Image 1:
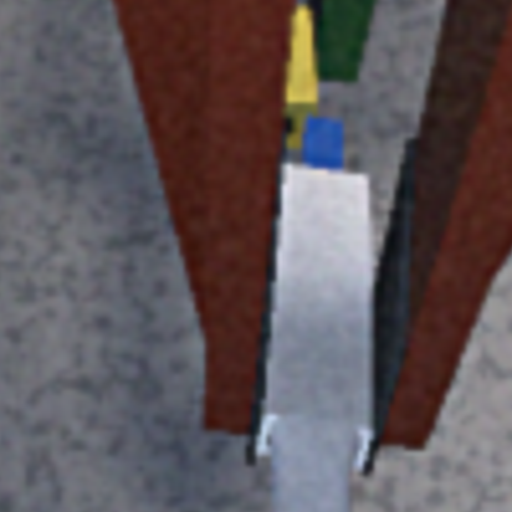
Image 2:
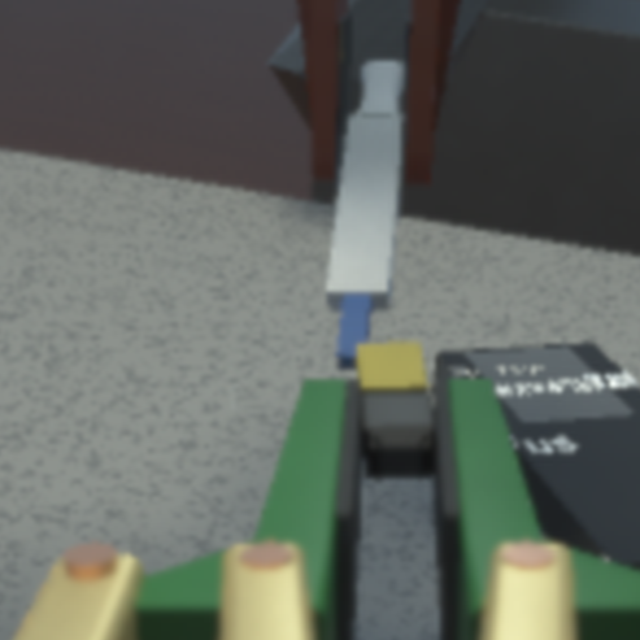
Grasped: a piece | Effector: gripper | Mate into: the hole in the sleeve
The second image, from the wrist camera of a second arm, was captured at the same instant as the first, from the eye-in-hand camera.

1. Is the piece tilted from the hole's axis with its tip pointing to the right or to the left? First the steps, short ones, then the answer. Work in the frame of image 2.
Tip at (350, 362)
50 mm back along its center line: (377, 128)
If it were straight, that would be at (338, 219)
The difference has a component of 48.0 px to the right
At about 6.37 px/mm, that's 48.0 / 6.37 = 7.5 mm
Its rear end leans asin(7.5 / 50) = 9° that way, so its tip points to the left
Answer: Left
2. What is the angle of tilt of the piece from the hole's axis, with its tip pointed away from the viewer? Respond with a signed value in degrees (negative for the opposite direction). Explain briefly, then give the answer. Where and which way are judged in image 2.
Tip at (350, 362)
50 mm back along its center line: (377, 128)
If it were straight, that would be at (338, 219)
The difference has a component of 93.8 px toward the viewer
At about 6.05 px/mm, that's 93.8 / 6.05 = 15.5 mm
Its rear end leans asin(15.5 / 50) = 18° that way, so its tip points away from the viewer
Answer: 18
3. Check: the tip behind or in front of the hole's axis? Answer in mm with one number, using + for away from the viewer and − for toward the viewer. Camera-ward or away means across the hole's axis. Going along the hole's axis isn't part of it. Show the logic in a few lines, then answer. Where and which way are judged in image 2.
Image 2: tip at (350, 362), hole at (388, 366)
Image 1: tip at (323, 129), hole at (272, 125)
Let g be the gap along the axis, d the offset away from image 2's camera, and s the offset to the right in image 2
s ≈ -4.9 mm
In image 2 it looks 1.2 mm out along the axis: 0.46 g - 0.89 d - 0.02 s = 1.2
In image 1 it looks 0.8 mm out along the axis: 0.74 g + 0.66 d - 0.16 s = 0.8
Solving: g = 0.8 mm, d = -0.8 mm
Answer: -0.8
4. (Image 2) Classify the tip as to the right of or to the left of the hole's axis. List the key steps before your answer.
Tip at (350, 362), hole at (388, 366)
Gap along the axis ≈ 0.8 mm
Pushed straight in, it lands at (351, 365)
Its miss has a component of 36.9 px to the left
Scale that way ≈ 7.6 px/mm
Offset = 36.9 / 7.6 = 4.9 mm
Answer: Left
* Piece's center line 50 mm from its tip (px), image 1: (314, 436)
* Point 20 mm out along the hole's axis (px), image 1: (285, 284)
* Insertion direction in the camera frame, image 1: [-0.02, -0.85, 0.53]
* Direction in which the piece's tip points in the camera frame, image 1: [0.10, -0.62, 0.78]
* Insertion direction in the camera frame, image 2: [0.07, 0.49, -0.87]
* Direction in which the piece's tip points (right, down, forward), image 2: [-0.06, 0.75, -0.66]
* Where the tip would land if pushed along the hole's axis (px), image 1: (322, 123)
